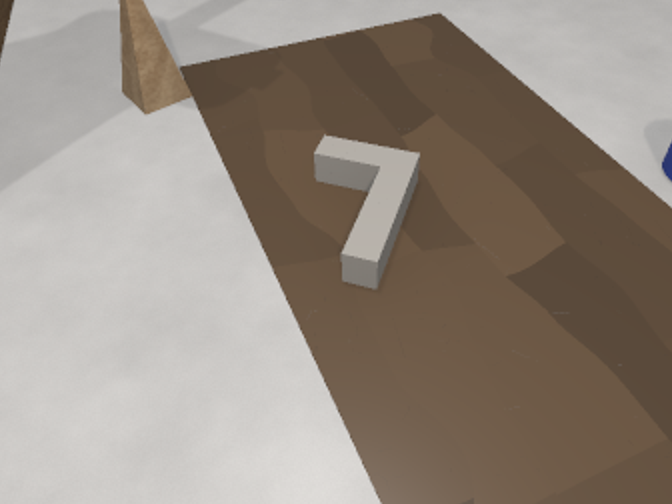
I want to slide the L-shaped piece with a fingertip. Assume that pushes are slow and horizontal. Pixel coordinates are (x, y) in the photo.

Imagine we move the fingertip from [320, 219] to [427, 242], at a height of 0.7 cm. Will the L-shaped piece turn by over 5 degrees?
Yes.
